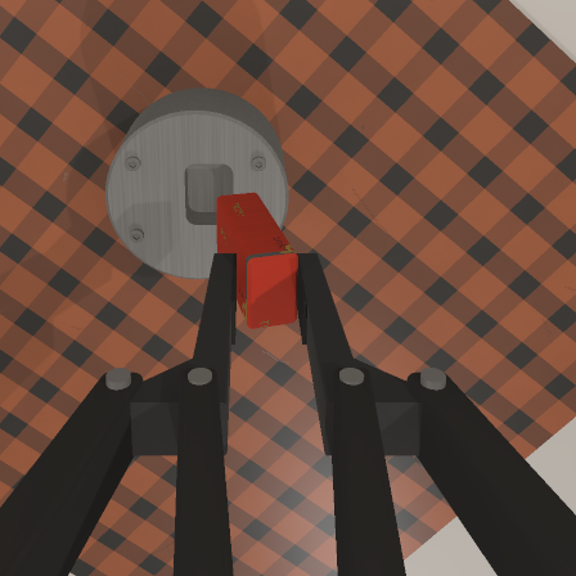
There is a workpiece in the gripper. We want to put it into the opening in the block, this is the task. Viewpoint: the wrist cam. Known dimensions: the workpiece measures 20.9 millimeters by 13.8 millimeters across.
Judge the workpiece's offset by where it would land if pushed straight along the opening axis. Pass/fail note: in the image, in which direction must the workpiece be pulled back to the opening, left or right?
Left
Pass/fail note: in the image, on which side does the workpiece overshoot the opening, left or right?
Right
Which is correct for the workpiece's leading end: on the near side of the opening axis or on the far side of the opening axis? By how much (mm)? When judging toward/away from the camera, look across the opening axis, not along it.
Near side, 12 mm
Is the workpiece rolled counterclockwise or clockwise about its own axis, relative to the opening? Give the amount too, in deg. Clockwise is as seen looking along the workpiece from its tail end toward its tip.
0.0°
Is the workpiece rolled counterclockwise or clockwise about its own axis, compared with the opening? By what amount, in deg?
0.0°
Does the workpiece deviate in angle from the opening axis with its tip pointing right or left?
Left
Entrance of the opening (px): (209, 194)
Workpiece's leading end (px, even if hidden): (237, 223)
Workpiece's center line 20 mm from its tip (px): (252, 252)
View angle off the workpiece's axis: 28.6°
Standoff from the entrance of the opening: 48 mm
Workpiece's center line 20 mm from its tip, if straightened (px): (236, 253)
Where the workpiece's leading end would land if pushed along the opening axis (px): (238, 168)
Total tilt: 13.6°
